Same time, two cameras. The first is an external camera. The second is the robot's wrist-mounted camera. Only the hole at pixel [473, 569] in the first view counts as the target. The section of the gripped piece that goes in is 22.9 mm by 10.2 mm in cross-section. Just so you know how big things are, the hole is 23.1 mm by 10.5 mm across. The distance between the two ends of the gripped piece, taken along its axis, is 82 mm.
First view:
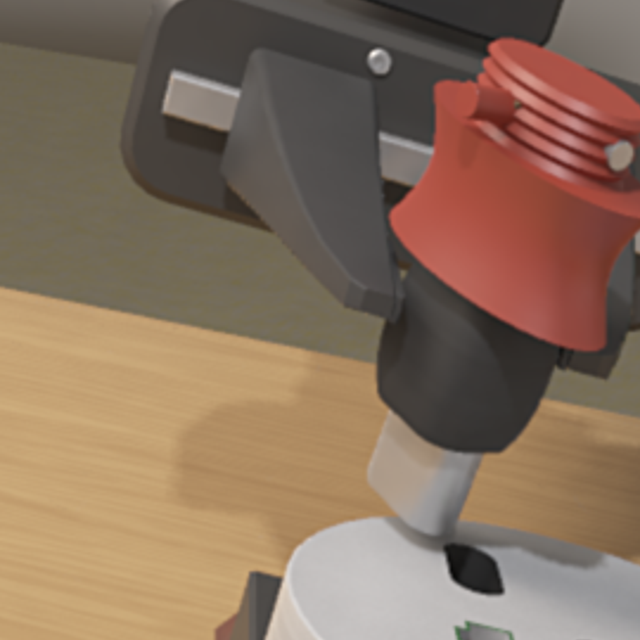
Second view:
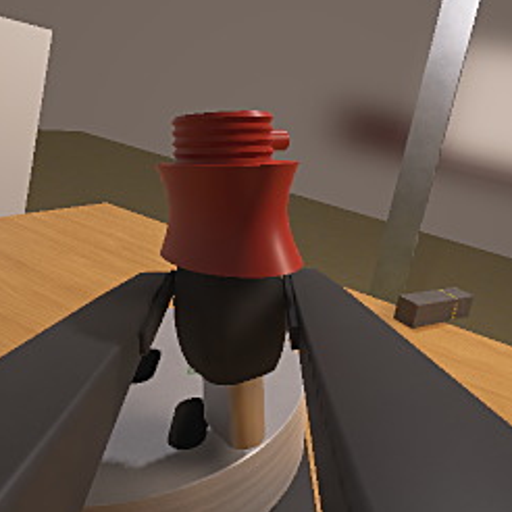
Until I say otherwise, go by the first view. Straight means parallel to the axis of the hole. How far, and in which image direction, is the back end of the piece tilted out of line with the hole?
3° to the right
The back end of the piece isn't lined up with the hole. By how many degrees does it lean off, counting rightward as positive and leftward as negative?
+3°
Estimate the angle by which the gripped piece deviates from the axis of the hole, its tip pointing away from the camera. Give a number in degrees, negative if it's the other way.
5
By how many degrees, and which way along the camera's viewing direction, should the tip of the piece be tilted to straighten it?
5° toward the camera
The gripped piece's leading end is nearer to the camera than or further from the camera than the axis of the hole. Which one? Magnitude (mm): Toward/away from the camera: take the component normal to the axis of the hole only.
Further, 8.0 mm
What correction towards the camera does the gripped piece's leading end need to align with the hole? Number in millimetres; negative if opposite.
8.0
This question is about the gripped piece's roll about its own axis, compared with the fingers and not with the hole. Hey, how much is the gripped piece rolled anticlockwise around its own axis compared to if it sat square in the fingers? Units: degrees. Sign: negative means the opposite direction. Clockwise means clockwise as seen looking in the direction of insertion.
30
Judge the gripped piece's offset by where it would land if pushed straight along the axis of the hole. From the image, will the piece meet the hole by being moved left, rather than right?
No
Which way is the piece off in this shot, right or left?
It's off to the left.
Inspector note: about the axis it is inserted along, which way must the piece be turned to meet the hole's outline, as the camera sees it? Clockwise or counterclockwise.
clockwise
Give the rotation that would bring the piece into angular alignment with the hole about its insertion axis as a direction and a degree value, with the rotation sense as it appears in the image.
clockwise 31 deg
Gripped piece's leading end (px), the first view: (409, 504)
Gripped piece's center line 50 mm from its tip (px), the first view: (503, 255)
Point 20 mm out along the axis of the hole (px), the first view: (507, 468)
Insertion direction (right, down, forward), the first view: [-0.30, 0.88, 0.37]
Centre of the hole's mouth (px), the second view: (190, 421)
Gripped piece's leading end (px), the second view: (233, 427)
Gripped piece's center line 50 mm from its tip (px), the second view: (225, 240)
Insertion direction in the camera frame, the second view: [0.00, 0.99, 0.15]
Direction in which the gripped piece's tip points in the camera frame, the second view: [0.04, 1.00, 0.05]
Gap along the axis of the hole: 5.2 mm
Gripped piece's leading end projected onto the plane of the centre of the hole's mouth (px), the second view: (234, 445)
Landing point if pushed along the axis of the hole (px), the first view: (400, 529)
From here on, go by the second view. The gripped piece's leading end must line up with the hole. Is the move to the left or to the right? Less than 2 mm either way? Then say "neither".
Left
